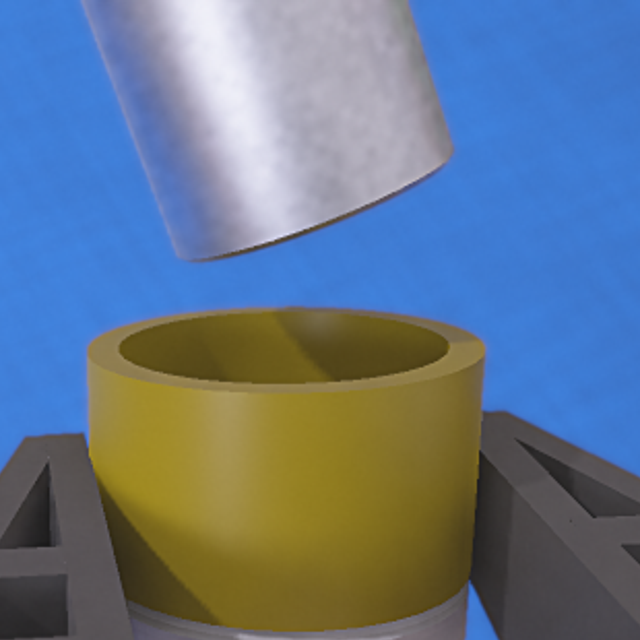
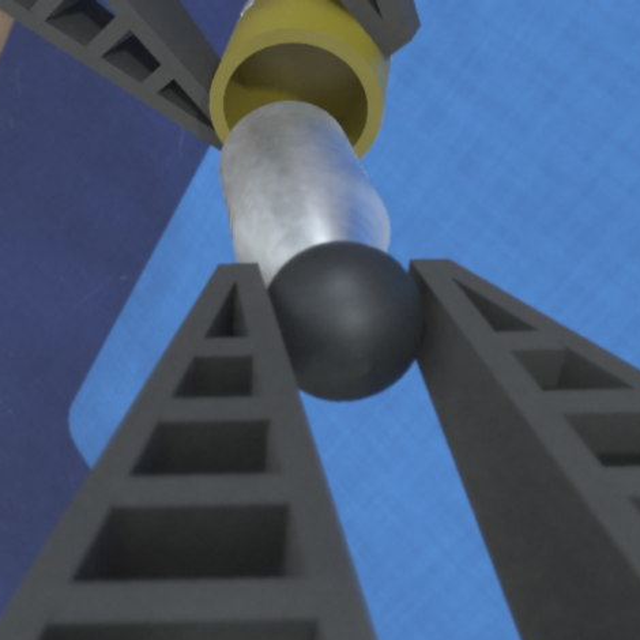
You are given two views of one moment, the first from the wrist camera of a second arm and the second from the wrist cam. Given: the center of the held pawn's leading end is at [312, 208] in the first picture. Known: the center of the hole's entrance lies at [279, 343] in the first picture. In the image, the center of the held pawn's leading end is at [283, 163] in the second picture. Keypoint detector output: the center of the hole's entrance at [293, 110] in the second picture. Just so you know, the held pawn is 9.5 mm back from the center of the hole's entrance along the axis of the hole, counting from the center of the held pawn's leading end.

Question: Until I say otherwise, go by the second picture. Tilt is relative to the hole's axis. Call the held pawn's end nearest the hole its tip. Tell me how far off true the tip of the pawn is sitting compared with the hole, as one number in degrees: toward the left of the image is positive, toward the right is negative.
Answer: 13.7°
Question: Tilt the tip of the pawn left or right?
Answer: Right
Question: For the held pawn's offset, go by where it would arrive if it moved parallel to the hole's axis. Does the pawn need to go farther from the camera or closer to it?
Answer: Closer to the camera, by 4.1 mm.
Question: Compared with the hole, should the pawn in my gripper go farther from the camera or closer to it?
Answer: It should go closer to the camera.
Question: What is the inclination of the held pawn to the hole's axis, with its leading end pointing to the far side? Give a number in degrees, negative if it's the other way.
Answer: 14.7
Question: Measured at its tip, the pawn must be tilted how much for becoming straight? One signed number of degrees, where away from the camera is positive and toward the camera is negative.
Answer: -14.7°
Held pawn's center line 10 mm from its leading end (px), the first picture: [268, 79]
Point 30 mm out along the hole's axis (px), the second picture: [263, 218]
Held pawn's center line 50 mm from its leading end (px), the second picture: [343, 329]
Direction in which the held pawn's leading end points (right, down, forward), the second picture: [-0.01, -0.54, 0.84]
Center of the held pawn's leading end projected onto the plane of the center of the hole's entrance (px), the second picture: [292, 131]
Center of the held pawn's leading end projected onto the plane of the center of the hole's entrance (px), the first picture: [309, 333]
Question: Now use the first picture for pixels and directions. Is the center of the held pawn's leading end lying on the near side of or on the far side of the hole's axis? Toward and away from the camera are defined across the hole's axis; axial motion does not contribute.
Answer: Far side
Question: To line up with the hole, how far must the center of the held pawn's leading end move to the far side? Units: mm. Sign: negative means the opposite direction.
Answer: -3.6
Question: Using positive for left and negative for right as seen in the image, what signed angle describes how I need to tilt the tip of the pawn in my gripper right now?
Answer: 19.9°
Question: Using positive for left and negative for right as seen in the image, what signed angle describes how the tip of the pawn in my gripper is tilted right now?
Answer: -19.9°
